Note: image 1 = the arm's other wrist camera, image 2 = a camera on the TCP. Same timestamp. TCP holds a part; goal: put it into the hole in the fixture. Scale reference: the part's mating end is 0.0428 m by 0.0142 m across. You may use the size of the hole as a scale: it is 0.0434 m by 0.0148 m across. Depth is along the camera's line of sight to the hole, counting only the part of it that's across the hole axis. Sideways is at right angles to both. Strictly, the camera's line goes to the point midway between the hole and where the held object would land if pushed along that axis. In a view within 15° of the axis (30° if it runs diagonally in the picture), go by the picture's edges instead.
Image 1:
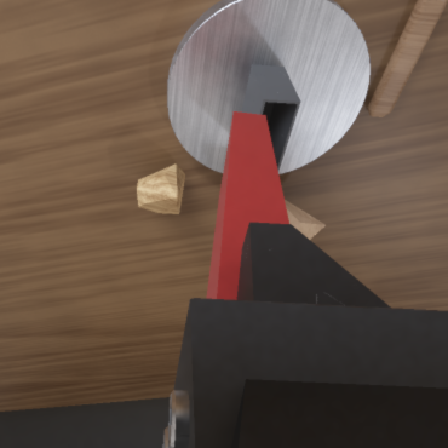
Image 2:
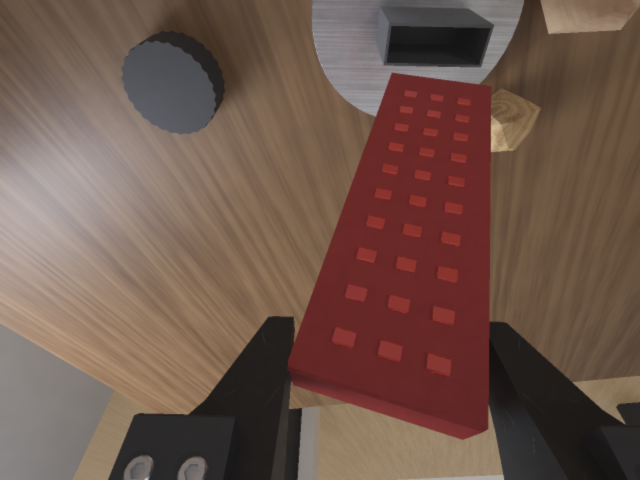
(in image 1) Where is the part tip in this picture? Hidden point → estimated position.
(240, 158)
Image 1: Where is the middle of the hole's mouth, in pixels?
(270, 143)
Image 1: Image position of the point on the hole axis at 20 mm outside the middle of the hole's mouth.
(277, 167)
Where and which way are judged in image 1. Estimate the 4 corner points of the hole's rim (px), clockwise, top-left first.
(265, 101), (297, 103), (274, 178), (246, 177)
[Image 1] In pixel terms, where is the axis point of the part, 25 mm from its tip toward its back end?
(240, 177)
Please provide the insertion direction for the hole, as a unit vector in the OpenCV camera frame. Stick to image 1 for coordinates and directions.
[0.02, -0.69, 0.73]
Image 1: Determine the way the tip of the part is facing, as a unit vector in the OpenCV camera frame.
[0.17, -0.45, 0.88]
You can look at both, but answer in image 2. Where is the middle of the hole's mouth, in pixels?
(436, 46)
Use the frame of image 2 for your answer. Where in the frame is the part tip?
(436, 93)
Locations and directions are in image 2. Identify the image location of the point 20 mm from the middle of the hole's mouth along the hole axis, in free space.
(447, 59)
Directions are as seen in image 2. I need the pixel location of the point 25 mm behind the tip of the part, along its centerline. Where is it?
(430, 125)
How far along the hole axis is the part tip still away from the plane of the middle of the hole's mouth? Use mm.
13.7 mm
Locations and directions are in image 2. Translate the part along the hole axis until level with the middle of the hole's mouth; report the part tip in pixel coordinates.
(429, 83)
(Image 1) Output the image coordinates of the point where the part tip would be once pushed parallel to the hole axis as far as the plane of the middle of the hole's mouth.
(237, 142)
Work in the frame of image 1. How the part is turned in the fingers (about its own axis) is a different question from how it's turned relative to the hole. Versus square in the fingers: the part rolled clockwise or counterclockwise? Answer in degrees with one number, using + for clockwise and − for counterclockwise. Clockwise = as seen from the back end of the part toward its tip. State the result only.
-1
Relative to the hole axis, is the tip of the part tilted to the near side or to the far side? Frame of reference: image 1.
Far side
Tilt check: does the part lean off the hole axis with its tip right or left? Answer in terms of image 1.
Right
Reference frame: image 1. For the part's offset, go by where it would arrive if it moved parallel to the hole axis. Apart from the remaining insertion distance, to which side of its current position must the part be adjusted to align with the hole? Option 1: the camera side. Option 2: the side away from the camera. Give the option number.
2
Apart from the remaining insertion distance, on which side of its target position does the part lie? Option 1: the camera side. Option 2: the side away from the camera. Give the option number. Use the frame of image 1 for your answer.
1
